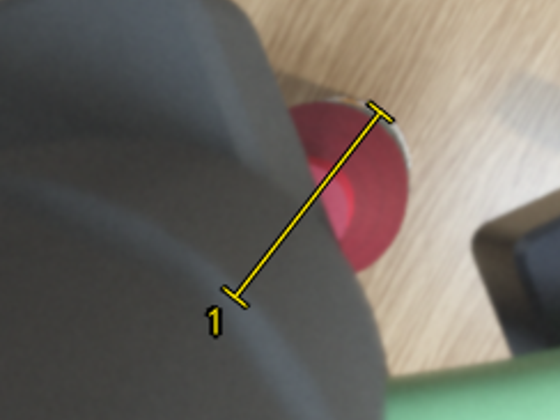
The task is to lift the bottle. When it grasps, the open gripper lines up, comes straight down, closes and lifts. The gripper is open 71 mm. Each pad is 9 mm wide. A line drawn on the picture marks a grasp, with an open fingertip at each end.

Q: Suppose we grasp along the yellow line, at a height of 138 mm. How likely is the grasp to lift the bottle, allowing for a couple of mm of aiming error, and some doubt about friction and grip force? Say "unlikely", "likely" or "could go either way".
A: likely
